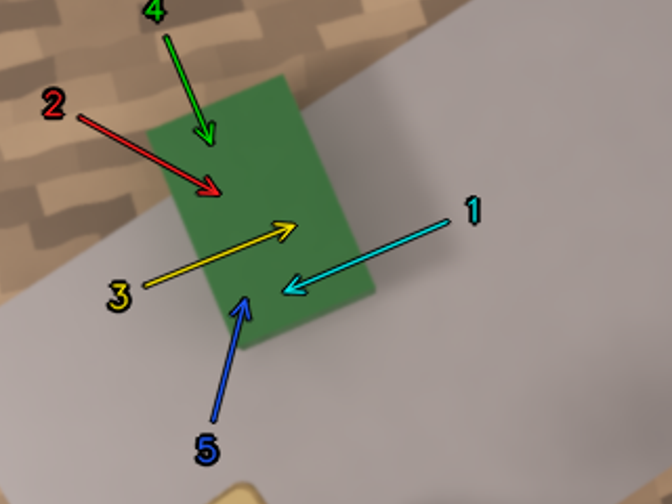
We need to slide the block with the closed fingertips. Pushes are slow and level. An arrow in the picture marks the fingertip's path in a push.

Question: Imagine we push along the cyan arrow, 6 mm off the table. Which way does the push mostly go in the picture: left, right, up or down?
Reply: left

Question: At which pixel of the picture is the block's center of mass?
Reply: (262, 214)

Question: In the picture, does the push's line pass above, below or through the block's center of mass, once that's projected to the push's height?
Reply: Below it

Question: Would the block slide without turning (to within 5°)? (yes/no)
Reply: no
